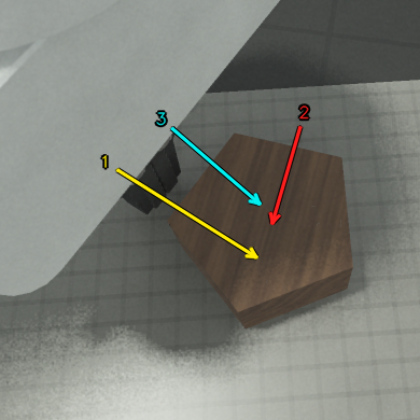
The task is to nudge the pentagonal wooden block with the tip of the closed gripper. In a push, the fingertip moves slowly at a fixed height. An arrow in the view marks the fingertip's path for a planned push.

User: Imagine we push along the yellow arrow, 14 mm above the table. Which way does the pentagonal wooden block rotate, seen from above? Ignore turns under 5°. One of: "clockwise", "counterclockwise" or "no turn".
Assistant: counterclockwise
